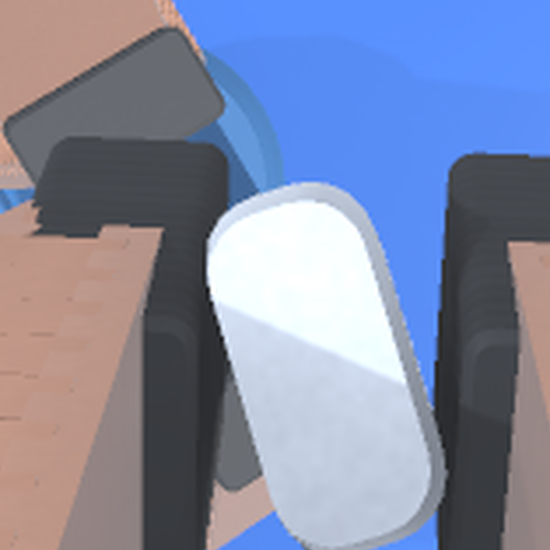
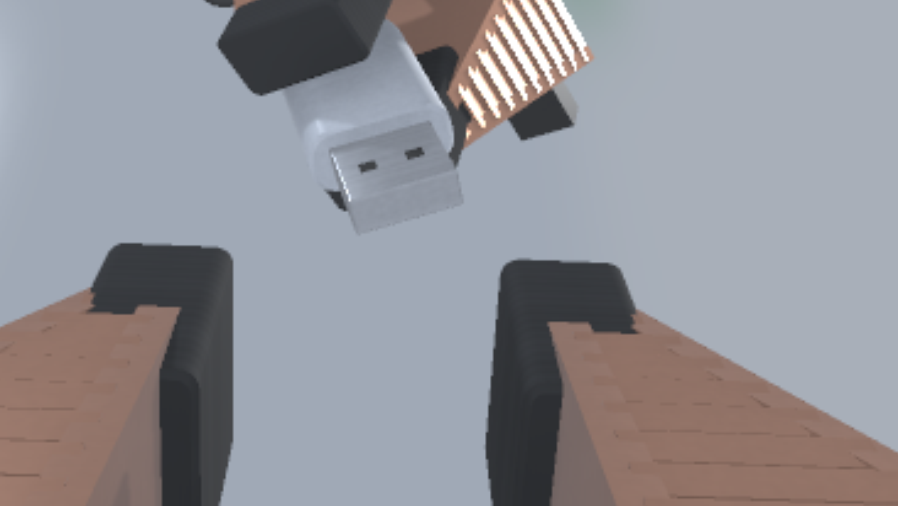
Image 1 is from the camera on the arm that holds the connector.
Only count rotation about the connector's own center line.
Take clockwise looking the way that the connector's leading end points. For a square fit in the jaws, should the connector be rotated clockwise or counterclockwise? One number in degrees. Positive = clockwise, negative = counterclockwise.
+19

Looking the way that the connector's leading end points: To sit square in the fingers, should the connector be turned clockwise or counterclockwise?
Clockwise

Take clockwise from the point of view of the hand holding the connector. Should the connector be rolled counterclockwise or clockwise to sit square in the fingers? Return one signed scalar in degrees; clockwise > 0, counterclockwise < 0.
+19
